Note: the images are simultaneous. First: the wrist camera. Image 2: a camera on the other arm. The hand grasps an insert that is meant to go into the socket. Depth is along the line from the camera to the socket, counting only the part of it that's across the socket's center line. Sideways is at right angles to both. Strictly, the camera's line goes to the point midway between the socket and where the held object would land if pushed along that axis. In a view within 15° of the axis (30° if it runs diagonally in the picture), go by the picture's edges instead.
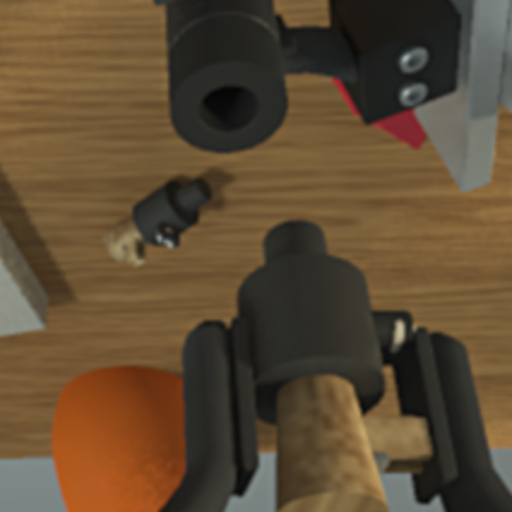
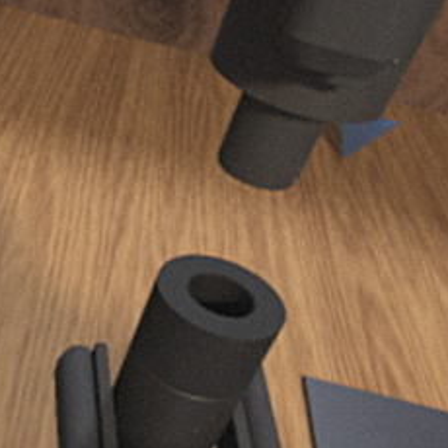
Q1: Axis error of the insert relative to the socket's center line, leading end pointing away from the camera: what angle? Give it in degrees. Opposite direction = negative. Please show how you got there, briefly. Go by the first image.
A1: If it were straight, the insert would be seen about 50° from end-on
It's seen about 50° from end-on
Its back end leans 50 - 50 = 0°
Answer: 0
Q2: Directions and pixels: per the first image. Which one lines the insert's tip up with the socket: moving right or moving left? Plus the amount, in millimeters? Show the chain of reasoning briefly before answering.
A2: Leading end at [293, 239], socket at [228, 110]
Gap along the axis ≈ 20.3 mm
Pushed straight in, it lands at [278, 132]
Its miss has a component of 47.2 px right
Scale that way ≈ 7.1 px/mm
Offset = 47.2 / 7.1 = 6.6 mm
Answer: Left, 6.6 mm
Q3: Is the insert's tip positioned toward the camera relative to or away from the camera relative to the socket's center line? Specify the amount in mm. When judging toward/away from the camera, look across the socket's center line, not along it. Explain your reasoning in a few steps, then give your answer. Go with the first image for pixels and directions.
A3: The first image: leading end at [293, 239], socket at [228, 110]
The second image: leading end at [255, 169], socket at [221, 294]
Let g be the gap along the axis, d the offset away from the first image's camera, and s the offset to the right in the first image
s ≈ 6.7 mm
In the first image it looks 17.6 mm out along the axis: 0.66 g + 0.75 d - 0.03 s = 17.6
In the second image it looks 12.6 mm out along the axis: 0.84 g - 0.23 d - 0.49 s = 12.6
Solving: g = 20.5 mm, d = 5.7 mm
Answer: Away, 5.7 mm
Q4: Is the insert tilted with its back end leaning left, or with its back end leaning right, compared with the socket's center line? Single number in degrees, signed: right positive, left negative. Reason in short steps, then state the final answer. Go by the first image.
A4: Leading end at [293, 239]
30 mm back along its center line: [320, 438]
If it were straight, that would be at [320, 438]
The difference has a component of 0.0 px left
At about 8.93 px/mm, that's 0.0 / 8.93 = 0.0 mm
Its back end leans asin(0.0 / 30) = 0° that way
Answer: 0
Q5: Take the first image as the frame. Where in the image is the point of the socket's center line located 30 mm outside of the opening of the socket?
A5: [244, 276]
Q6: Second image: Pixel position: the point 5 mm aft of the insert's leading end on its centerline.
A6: [276, 123]
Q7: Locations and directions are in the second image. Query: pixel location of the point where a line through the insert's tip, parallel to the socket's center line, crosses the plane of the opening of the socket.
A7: [186, 321]
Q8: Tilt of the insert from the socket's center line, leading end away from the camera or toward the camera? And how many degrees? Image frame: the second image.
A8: 0°
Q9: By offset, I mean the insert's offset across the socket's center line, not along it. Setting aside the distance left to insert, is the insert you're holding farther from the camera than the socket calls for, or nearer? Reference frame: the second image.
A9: Nearer
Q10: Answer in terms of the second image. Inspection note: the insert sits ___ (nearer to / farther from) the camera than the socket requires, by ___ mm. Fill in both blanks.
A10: Nearer to, 8.4 mm
